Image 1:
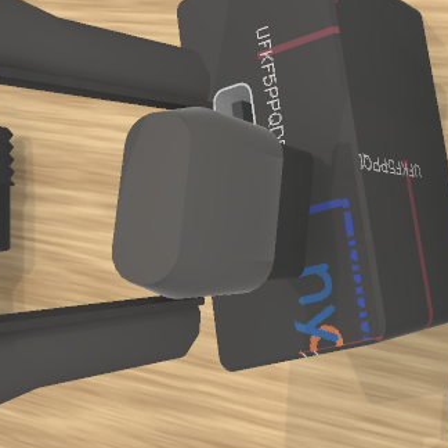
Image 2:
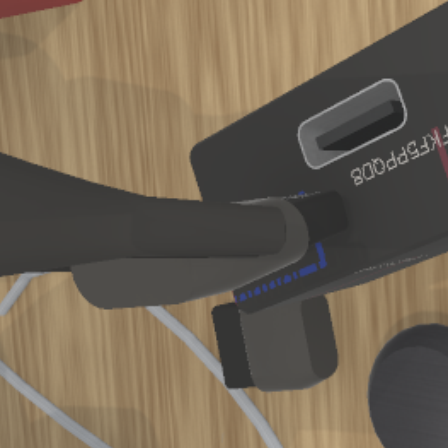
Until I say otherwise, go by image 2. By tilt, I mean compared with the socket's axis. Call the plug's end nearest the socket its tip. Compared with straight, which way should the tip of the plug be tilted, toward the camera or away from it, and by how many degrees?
Toward the camera, 4°
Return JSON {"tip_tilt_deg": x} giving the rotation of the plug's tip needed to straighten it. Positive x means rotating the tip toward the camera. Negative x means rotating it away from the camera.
{"tip_tilt_deg": 4}
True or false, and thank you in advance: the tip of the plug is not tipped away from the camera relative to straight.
False
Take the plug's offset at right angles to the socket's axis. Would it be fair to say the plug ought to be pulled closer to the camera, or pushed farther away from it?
pulled
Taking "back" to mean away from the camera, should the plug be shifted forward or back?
forward
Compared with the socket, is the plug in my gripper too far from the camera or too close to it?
It's too far from the camera.
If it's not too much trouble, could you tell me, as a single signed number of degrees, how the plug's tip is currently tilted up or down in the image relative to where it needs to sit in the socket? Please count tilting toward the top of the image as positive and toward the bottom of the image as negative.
+10°
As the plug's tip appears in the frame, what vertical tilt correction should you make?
Tip tilted down
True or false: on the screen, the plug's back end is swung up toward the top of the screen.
False
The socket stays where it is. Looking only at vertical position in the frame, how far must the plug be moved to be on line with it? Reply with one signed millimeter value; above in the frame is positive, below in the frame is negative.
+15.6 mm
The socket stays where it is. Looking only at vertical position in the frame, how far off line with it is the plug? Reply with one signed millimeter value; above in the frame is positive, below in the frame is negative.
-15.6 mm
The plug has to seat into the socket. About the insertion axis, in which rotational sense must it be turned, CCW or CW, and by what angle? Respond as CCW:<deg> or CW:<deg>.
CCW:14
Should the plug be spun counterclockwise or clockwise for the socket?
Counterclockwise
